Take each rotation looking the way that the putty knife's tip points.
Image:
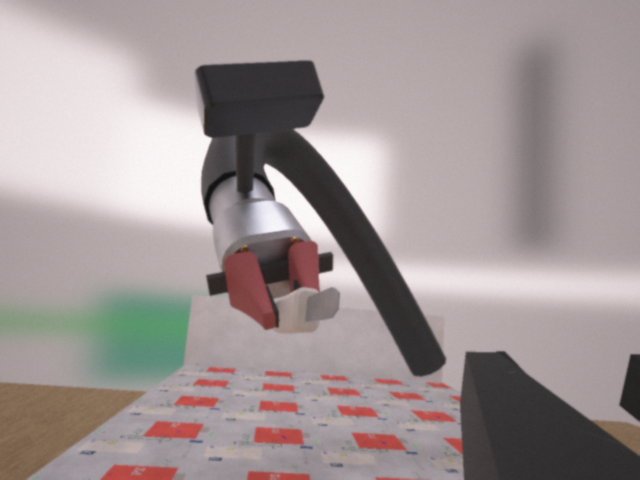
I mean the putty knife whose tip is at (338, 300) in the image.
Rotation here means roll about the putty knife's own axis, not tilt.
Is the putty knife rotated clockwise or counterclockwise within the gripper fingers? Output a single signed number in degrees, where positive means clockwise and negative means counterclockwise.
-19

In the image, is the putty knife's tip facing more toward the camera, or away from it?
Toward

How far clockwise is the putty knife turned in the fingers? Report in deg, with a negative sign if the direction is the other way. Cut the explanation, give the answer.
-19
